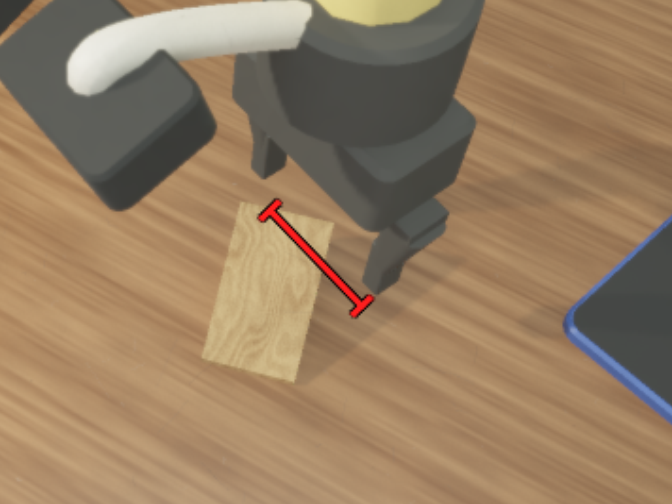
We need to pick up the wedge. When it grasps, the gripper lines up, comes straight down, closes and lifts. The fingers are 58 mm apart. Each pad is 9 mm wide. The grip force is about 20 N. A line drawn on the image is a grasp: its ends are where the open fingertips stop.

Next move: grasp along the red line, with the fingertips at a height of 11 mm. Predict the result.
It slips out as the fingers close.
